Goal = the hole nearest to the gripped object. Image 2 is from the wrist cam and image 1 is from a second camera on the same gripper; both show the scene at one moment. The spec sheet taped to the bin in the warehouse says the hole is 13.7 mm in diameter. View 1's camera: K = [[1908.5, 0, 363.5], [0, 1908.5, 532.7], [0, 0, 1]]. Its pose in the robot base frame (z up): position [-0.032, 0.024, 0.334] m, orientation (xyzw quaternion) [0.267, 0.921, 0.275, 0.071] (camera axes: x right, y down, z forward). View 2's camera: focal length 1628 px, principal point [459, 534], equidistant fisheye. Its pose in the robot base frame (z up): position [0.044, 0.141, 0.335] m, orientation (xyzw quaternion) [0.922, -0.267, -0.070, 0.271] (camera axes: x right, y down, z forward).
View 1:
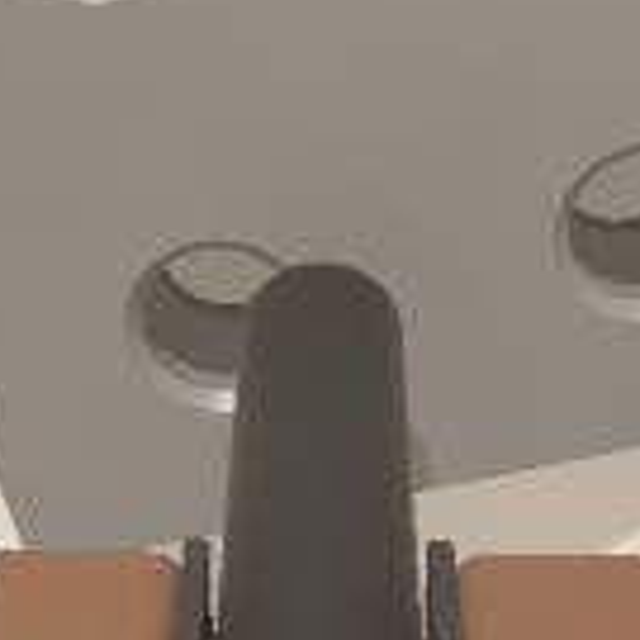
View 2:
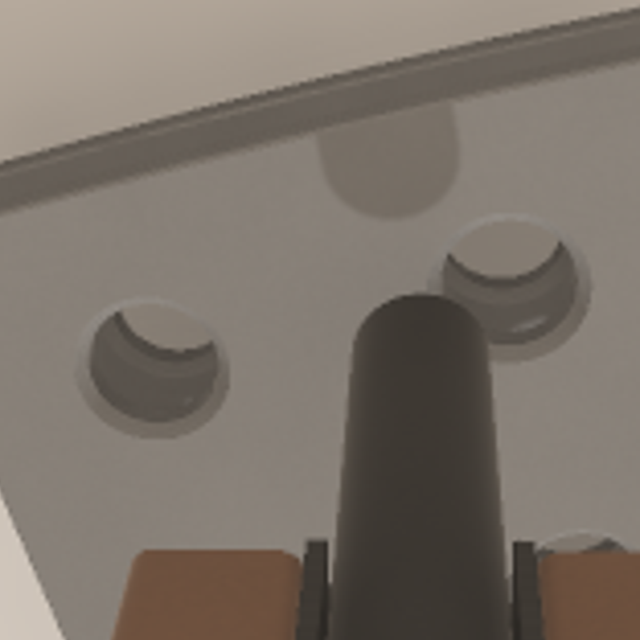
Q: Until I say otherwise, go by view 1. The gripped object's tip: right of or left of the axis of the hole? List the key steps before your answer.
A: Tip at [321, 336], hole at [219, 328]
Gap along the axis ≈ 8.2 mm
Pushed straight in, it lands at [322, 291]
Its miss has a component of 100.1 px right
Scale that way ≈ 11.72 px/mm
Offset = 100.1 / 11.72 = 8.5 mm
Answer: right
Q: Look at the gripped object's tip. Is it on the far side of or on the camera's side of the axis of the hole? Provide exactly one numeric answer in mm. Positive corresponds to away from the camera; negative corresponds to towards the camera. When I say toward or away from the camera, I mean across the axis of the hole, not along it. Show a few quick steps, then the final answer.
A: View 1: tip at [321, 336], hole at [219, 328]
View 2: tip at [420, 356], hole at [509, 289]
Let g be the gap along the axis, d the offset away from view 1's camera, and s the offset to the right in view 1
s ≈ 8.5 mm
In view 1 it looks -0.3 mm out along the axis: 0.45 g + 0.89 d - 0.05 s = -0.3
In view 2 it looks 5.5 mm out along the axis: 0.41 g - 0.9 d - 0.17 s = 5.5
Solving: g = 8.2 mm, d = -4.0 mm
Answer: -4.0
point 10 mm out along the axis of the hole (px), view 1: [214, 383]
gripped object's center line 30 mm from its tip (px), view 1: [319, 539]
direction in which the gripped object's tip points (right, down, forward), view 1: [-0.01, -0.55, 0.84]
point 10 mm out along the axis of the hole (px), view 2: [514, 332]
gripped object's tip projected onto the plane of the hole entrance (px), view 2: [421, 320]
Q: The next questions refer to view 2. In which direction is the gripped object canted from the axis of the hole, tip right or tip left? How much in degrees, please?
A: 0 deg
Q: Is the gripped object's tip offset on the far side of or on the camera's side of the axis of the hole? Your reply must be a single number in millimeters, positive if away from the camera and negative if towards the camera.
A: +3.0
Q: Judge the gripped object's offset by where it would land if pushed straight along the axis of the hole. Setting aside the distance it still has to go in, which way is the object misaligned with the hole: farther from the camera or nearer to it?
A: Farther
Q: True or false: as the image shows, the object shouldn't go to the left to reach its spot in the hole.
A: True
